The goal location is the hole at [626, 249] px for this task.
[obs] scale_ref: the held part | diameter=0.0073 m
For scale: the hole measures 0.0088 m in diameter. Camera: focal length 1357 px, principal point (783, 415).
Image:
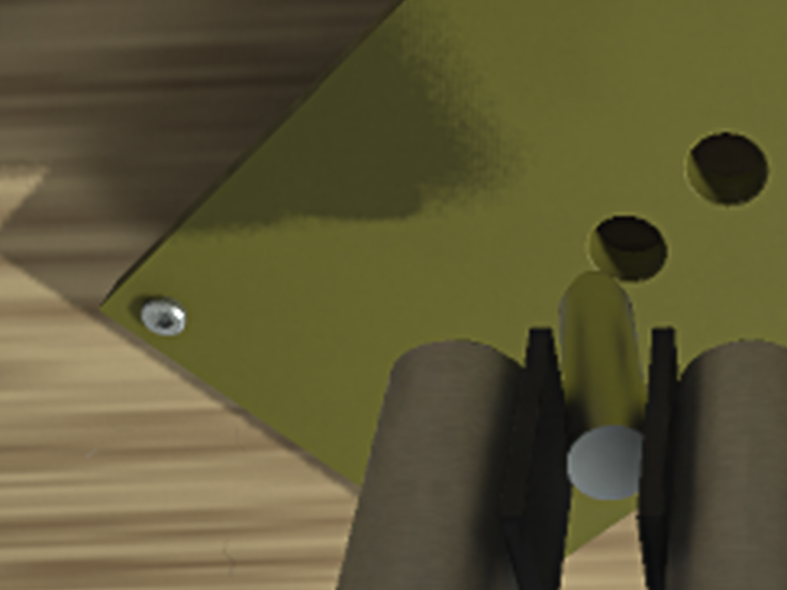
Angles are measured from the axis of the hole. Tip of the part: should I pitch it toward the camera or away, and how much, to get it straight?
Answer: Toward, 10°
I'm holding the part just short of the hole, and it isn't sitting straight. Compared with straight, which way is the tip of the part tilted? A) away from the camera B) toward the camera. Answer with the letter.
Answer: A
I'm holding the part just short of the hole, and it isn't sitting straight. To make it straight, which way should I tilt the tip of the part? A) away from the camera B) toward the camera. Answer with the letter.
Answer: B
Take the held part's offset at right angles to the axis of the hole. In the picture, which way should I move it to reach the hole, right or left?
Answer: right
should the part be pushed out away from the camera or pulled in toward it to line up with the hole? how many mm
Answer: pushed out away from the camera, 5 mm
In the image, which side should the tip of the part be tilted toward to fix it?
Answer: Right
